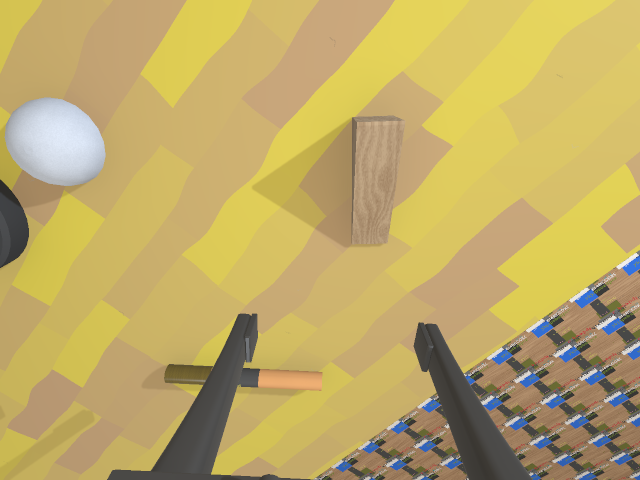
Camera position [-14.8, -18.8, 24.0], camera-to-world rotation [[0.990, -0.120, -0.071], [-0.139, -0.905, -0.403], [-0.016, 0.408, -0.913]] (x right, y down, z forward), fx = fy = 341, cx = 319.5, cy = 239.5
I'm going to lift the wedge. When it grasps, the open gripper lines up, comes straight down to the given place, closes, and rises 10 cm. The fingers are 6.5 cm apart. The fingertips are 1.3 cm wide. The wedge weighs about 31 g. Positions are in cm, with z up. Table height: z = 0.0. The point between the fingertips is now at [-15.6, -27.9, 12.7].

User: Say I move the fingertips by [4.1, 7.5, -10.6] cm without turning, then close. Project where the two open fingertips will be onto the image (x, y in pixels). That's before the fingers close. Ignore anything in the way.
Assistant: [331, 104] and [439, 111]

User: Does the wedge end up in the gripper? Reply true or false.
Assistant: false

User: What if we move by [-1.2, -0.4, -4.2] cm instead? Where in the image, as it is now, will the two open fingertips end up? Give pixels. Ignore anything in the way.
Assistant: [251, 284] and [373, 290]

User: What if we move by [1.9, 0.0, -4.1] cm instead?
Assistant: [307, 270] and [432, 277]

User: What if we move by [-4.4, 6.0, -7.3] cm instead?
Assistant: [179, 160] and [298, 166]

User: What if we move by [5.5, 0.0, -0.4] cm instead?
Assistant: [391, 305] and [548, 313]

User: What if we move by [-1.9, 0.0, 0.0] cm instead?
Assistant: [212, 330] and [369, 338]

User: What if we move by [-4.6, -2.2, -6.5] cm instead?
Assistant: [212, 294] and [317, 300]

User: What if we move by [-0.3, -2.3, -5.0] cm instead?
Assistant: [277, 302] and [390, 308]

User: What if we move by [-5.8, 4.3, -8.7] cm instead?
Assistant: [174, 186] and [281, 192]
